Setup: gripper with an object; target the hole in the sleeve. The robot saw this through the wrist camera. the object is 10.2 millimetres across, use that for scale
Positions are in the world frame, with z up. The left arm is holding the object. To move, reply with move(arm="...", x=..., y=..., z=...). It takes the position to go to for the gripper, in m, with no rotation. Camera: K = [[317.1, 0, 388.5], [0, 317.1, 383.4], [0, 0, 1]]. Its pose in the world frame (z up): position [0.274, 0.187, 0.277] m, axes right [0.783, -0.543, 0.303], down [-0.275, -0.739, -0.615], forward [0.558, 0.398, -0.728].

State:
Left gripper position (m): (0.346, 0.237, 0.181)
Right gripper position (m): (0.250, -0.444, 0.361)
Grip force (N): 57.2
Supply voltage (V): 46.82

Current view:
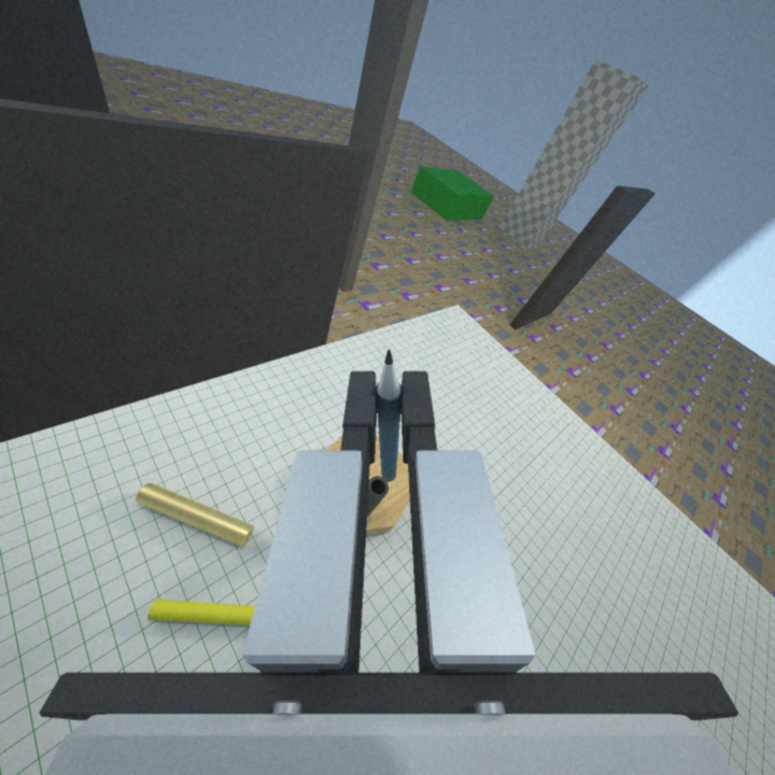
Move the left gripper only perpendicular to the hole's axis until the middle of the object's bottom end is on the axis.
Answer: move(arm="left", x=0.345, y=0.238, z=0.181)

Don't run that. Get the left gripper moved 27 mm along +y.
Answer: move(arm="left", x=0.346, y=0.264, z=0.181)
